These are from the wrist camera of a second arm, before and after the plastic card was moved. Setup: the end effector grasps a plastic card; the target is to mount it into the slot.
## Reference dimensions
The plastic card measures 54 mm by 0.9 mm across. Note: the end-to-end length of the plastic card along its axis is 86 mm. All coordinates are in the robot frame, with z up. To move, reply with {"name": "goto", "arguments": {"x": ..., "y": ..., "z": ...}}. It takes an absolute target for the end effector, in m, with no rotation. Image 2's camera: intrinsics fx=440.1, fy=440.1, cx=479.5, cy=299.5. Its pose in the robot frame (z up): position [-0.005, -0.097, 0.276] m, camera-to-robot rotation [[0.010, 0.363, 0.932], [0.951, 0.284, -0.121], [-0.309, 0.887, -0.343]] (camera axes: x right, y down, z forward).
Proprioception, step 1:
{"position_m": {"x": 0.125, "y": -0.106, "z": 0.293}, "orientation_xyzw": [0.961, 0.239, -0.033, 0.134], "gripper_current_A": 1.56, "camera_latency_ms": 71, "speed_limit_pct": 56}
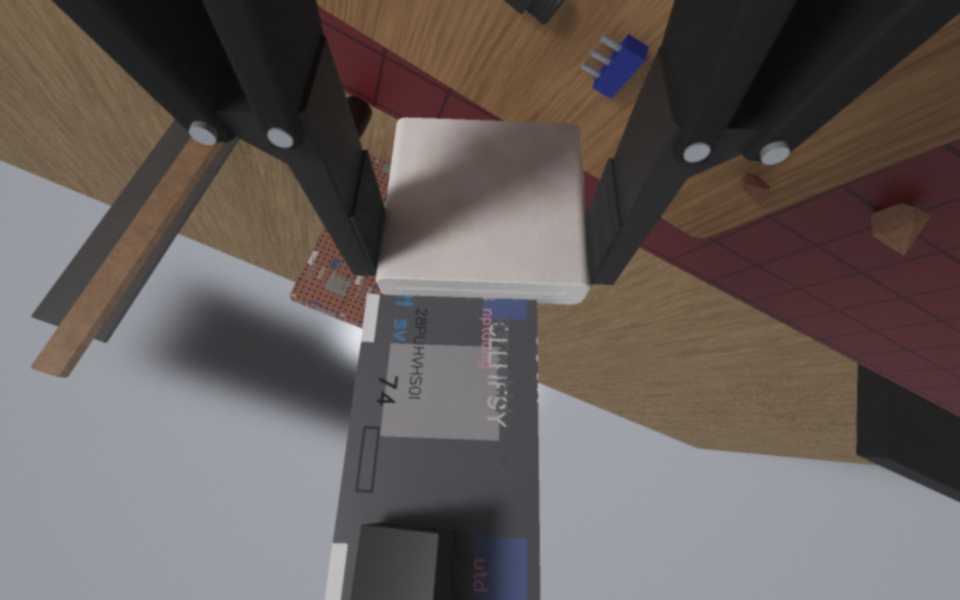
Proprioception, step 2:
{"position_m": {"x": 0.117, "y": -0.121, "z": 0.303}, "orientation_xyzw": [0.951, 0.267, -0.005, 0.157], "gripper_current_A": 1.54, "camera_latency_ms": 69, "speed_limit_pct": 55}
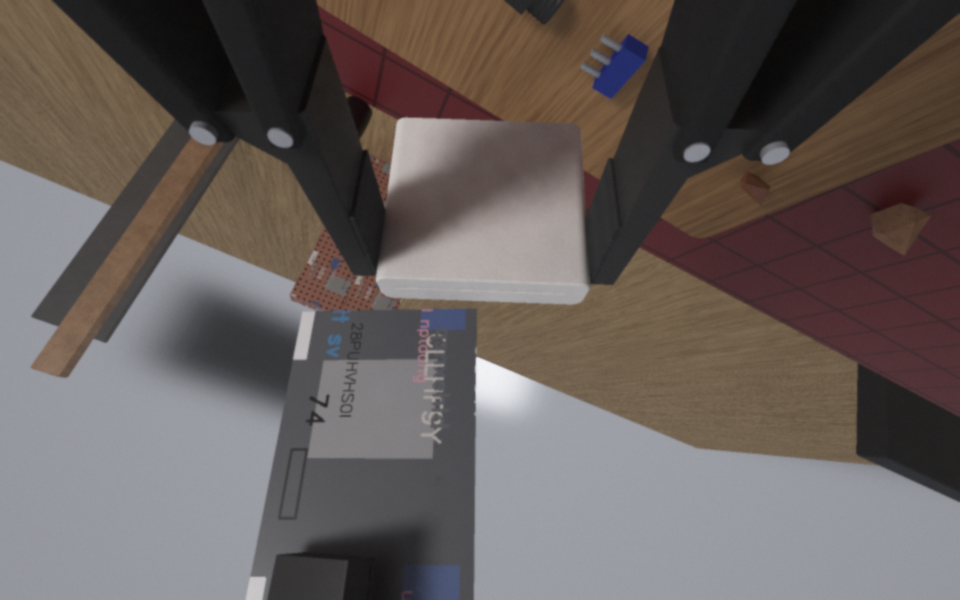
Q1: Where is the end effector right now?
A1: {"x": 0.117, "y": -0.121, "z": 0.303}
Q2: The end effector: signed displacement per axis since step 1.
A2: {"x": -0.008, "y": -0.015, "z": 0.010}
